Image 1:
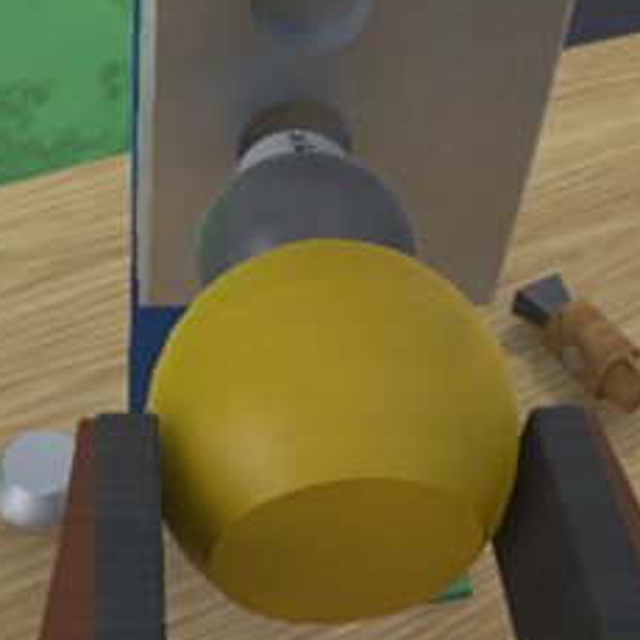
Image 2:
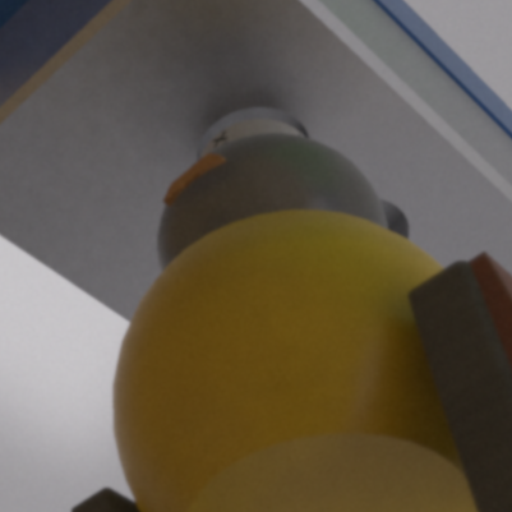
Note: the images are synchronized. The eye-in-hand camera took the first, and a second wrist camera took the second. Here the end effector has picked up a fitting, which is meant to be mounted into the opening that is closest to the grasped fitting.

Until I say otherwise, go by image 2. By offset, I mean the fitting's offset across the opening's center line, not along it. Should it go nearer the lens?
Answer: No

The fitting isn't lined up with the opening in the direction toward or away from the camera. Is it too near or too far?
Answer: Too near

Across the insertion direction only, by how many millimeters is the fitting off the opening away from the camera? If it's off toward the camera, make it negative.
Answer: -2.2 mm

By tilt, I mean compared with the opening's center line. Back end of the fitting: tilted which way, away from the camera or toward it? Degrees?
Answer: Toward the camera, 3°

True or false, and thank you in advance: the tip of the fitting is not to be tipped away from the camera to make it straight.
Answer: True

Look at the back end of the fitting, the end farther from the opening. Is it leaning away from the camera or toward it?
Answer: Toward it
